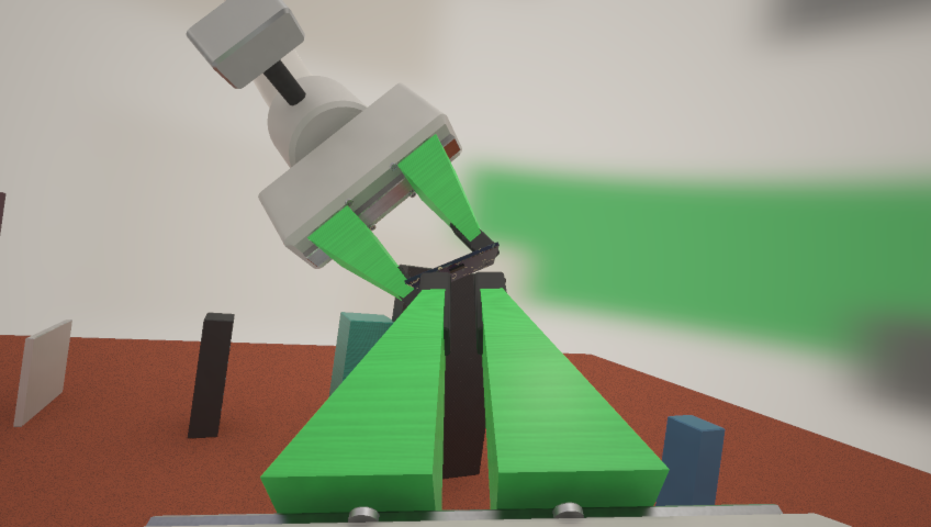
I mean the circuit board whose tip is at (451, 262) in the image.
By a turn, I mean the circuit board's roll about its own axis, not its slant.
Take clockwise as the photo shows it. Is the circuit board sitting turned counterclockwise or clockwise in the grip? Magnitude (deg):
Clockwise, 18°
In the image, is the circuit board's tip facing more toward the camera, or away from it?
Toward
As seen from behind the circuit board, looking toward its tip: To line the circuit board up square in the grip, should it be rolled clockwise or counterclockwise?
Clockwise
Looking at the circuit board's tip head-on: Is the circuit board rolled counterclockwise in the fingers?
No
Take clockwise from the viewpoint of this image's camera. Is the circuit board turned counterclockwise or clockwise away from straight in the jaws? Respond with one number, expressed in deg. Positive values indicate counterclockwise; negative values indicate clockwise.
-18
